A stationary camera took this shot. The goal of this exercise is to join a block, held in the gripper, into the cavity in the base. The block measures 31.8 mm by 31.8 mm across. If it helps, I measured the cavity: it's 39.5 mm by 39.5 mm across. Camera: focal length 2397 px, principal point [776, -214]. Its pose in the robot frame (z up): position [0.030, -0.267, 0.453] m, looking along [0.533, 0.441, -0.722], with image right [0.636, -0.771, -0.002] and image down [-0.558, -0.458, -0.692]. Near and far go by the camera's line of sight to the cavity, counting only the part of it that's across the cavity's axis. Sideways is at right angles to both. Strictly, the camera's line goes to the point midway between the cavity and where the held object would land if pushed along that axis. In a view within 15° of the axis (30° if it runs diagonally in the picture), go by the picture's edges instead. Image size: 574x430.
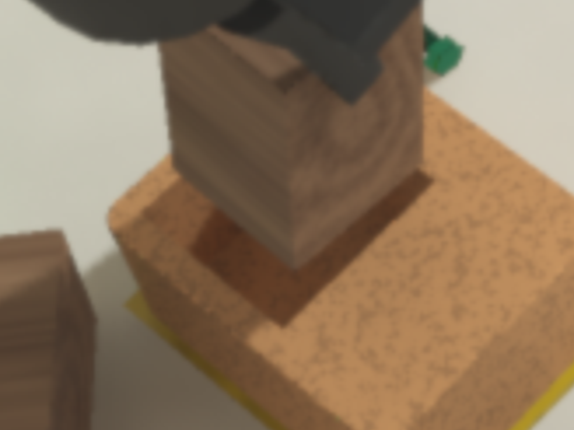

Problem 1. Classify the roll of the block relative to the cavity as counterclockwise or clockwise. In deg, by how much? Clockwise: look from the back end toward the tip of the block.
0 degrees

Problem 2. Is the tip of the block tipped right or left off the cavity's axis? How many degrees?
10 degrees left

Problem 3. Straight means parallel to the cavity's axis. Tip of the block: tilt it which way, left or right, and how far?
10° to the right

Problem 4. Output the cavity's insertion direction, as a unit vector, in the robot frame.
[0.07, 0.00, -1.00]

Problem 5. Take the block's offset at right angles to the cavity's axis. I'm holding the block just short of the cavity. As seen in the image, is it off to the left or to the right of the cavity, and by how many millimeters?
To the right, 3.7 mm

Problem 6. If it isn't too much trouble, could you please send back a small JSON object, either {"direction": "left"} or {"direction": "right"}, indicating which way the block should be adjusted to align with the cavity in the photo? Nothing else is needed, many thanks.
{"direction": "left"}

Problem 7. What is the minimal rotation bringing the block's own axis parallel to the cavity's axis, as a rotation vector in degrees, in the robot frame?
[-5, -8, 0]

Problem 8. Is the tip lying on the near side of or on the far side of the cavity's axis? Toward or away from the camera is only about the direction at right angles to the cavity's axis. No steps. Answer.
Near side

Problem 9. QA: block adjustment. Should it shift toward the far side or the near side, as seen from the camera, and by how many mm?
Far side, 4.6 mm

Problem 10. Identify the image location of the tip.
[298, 167]

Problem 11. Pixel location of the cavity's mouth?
[288, 196]

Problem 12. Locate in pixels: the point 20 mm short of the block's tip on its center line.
[295, 101]

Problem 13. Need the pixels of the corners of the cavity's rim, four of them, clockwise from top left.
[139, 212], [293, 73], [436, 180], [282, 329]

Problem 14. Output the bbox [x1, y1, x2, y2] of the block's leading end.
[172, 68, 423, 272]

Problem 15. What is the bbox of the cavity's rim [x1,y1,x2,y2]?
[139, 73, 436, 329]

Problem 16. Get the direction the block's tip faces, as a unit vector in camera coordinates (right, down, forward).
[-0.11, 0.69, 0.71]

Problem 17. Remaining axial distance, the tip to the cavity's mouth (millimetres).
14.5 mm

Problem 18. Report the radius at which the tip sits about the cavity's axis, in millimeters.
5.9
